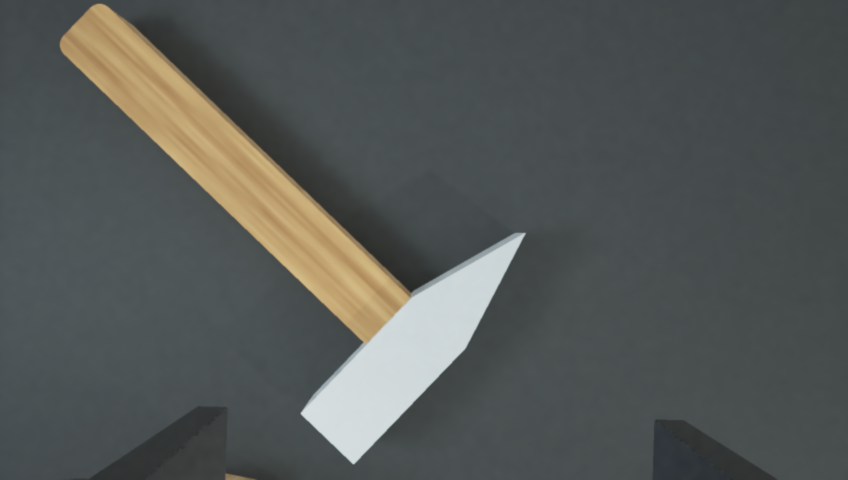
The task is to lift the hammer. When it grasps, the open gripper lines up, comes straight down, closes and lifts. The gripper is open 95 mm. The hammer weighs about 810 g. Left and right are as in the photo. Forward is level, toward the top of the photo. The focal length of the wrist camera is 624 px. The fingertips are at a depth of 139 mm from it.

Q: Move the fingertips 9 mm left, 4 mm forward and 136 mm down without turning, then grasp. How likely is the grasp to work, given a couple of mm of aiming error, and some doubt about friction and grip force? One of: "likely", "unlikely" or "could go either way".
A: could go either way

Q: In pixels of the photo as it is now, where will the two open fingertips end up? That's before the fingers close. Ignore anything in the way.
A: [303, 334] and [518, 340]
